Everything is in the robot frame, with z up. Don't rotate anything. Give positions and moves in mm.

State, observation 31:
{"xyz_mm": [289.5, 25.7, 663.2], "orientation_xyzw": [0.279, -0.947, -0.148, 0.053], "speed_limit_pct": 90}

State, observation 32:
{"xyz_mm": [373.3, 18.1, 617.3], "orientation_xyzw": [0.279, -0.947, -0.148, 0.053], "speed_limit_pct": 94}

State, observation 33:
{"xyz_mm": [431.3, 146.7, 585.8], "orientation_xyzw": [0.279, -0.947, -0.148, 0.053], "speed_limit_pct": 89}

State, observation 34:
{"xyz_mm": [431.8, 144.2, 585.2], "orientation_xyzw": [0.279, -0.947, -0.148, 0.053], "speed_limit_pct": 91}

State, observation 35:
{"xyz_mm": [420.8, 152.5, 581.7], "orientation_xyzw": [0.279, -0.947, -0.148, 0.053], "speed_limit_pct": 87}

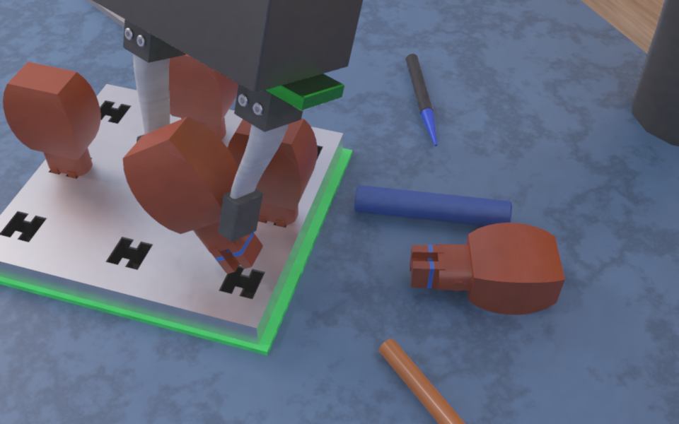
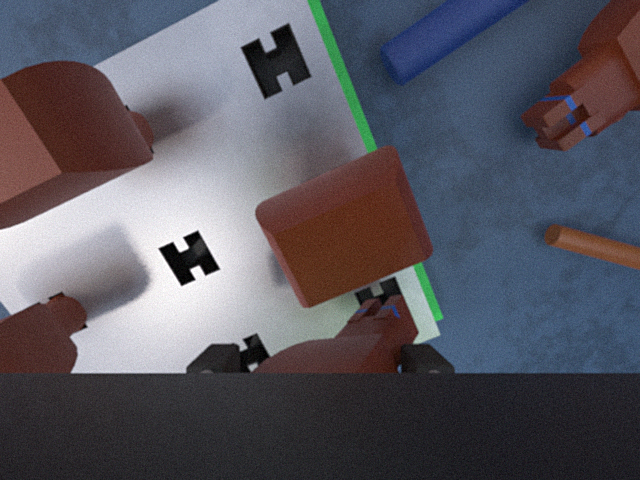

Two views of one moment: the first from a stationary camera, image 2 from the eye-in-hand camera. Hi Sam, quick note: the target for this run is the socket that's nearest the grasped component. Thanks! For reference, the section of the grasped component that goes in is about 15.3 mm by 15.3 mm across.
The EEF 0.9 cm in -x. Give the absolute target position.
[411.8, 152.5, 581.7]
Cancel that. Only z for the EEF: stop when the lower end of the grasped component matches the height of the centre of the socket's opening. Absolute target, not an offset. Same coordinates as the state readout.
[420.8, 152.5, 567.2]
